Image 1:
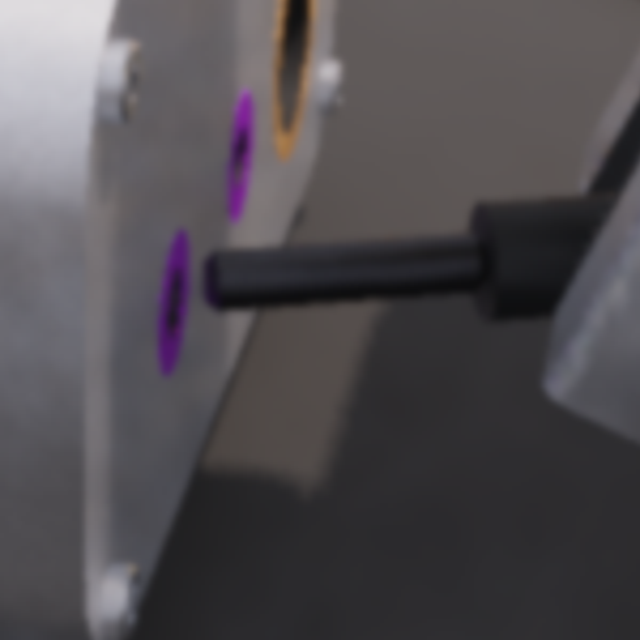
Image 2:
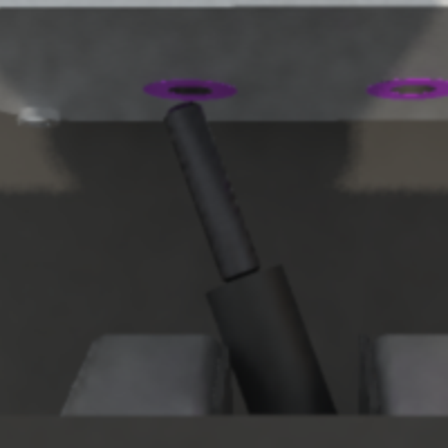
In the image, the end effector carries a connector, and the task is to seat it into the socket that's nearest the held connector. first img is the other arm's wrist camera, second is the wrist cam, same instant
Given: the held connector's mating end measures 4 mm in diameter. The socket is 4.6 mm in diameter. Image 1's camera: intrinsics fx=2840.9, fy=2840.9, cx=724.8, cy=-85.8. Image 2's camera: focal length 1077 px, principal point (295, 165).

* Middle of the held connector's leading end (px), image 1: (205, 282)
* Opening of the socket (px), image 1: (174, 302)
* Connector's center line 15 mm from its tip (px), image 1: (437, 265)
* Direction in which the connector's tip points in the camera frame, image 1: [-0.94, 0.03, -0.33]
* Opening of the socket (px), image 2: (190, 90)
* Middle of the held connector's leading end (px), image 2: (180, 106)
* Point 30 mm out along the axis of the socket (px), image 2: (186, 395)
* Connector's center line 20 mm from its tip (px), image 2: (250, 298)
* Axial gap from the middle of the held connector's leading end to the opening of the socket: 0.002 m
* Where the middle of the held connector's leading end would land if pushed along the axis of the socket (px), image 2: (180, 85)
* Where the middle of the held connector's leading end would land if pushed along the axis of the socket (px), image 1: (172, 279)
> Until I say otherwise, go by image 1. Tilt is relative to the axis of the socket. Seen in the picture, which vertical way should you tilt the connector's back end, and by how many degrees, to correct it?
Down, 9°
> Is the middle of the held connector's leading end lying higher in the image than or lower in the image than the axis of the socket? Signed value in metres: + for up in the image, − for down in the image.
0.001
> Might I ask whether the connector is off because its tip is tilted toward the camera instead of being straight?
Yes
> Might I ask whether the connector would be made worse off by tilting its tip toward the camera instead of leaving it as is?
Yes
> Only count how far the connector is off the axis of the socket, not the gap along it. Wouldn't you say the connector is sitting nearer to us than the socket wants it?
Yes
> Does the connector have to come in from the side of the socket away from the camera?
No
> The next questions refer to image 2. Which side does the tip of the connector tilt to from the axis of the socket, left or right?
Left
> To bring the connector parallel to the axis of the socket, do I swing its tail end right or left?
Left
